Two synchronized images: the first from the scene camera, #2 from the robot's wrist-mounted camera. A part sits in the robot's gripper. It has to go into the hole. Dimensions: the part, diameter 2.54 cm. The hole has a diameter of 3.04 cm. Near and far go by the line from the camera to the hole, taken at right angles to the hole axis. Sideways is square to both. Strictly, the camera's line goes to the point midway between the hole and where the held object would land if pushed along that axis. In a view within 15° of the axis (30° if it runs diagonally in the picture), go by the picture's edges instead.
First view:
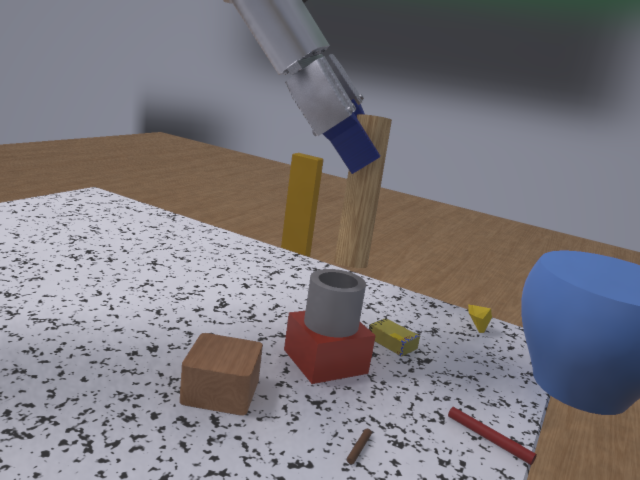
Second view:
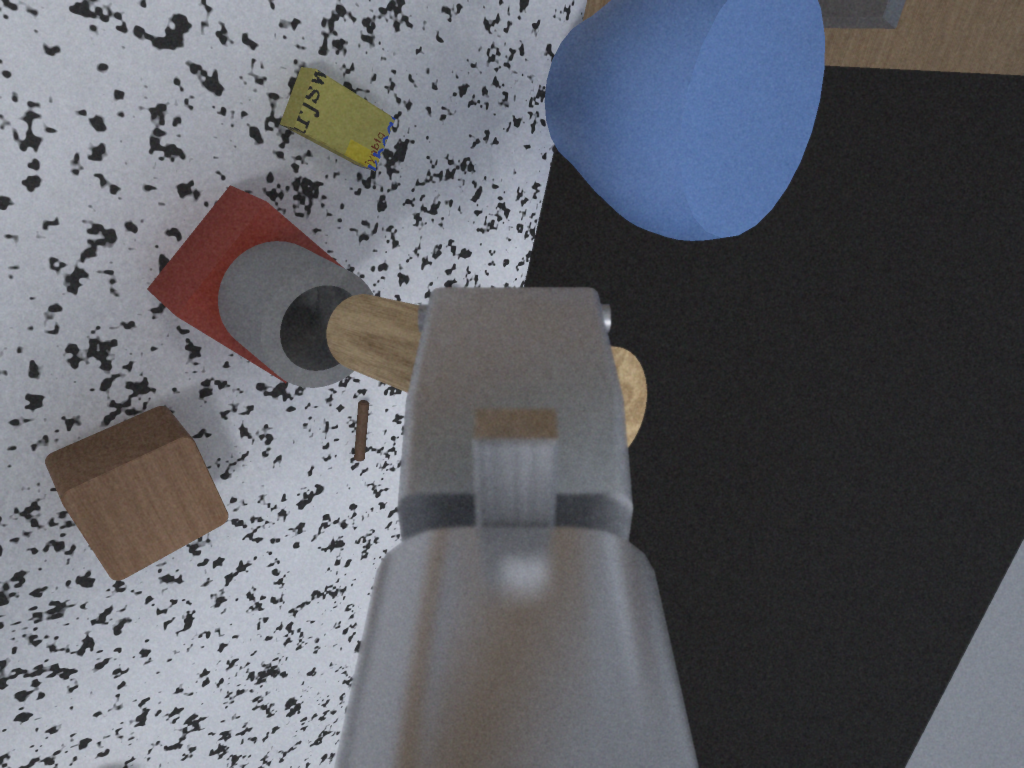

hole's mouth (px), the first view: [338, 279]
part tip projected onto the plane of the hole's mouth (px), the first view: [347, 281]
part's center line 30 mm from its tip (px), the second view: [409, 347]
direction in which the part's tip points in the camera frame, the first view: [-0.15, 0.98, 0.13]
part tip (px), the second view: [363, 332]

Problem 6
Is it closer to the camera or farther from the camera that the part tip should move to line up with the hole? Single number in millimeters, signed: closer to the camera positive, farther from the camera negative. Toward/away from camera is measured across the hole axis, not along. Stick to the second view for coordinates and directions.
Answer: 4.1

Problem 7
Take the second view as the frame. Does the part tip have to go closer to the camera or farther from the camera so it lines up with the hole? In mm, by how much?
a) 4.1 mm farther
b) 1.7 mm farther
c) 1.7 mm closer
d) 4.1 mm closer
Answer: d
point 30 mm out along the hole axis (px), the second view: [368, 359]

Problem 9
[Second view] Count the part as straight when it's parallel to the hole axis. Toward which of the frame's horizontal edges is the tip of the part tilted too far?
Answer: Toward the bottom edge

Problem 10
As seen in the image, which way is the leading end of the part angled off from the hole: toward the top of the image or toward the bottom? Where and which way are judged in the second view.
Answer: bottom
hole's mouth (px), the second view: [323, 328]
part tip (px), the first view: [350, 264]
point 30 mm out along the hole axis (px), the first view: [344, 243]

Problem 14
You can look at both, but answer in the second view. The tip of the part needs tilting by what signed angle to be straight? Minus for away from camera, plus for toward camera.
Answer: +9°

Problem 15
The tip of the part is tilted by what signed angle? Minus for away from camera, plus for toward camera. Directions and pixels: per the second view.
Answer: -9°
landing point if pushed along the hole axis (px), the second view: [342, 319]
